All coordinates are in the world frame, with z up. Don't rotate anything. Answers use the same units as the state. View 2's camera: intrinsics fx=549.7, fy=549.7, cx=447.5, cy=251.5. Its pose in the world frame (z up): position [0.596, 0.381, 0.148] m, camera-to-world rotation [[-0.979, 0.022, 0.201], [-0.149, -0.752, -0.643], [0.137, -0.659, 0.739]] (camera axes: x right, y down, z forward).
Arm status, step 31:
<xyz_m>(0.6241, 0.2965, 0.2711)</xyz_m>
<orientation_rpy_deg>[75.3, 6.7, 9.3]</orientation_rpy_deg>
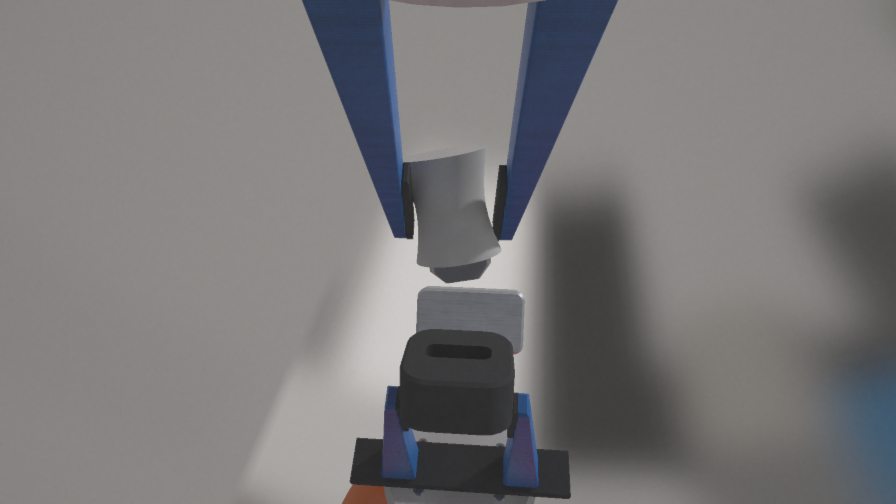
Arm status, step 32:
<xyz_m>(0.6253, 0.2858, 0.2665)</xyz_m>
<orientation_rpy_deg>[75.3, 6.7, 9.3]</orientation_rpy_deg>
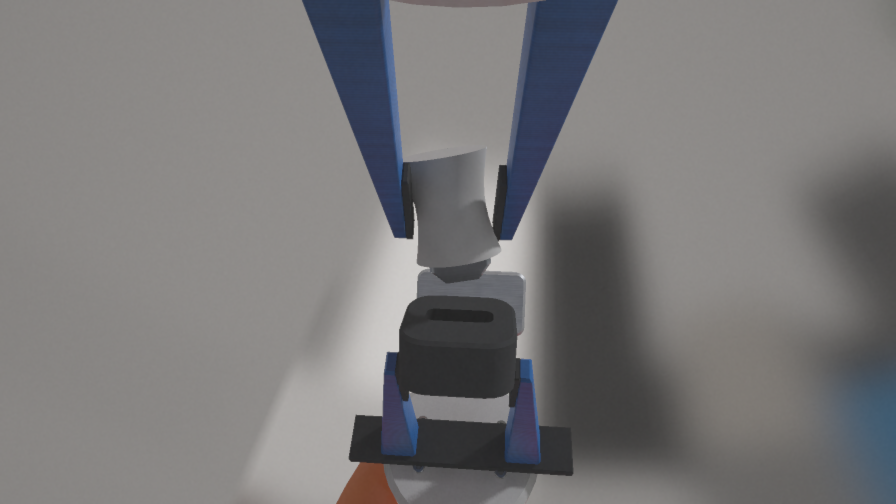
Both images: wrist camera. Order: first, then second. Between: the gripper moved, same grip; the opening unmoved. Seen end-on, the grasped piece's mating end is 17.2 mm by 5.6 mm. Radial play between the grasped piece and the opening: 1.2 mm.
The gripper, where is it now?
(0.6253, 0.2858, 0.2665)

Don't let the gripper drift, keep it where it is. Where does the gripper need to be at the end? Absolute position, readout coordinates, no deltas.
(0.6253, 0.2858, 0.2665)
